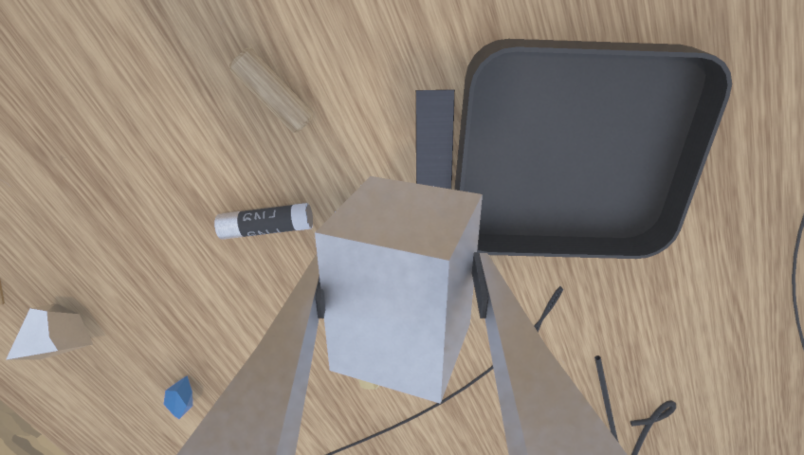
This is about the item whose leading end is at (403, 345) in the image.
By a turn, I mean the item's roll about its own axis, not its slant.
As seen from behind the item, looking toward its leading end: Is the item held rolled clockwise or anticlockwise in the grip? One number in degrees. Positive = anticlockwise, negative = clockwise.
-20
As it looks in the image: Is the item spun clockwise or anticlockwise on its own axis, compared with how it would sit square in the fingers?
clockwise
